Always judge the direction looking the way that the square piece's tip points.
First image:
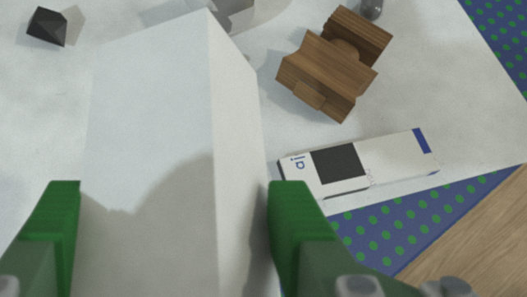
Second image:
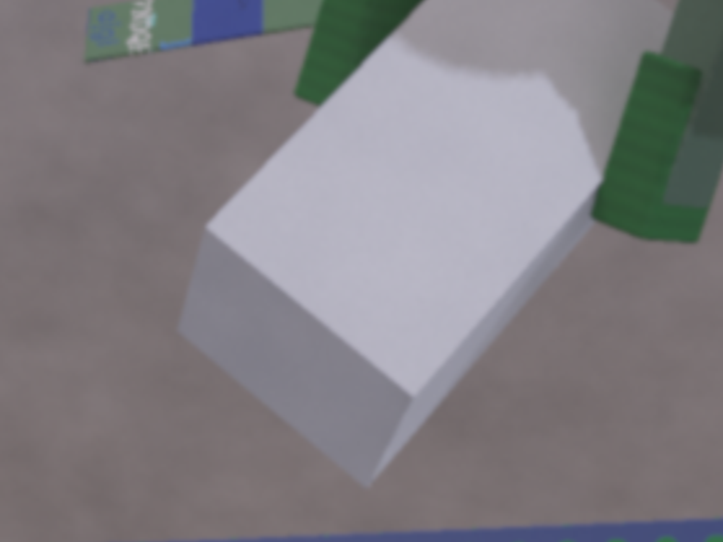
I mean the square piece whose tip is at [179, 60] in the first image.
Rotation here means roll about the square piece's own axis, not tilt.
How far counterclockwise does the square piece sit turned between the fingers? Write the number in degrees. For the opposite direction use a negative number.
29
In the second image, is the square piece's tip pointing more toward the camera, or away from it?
toward
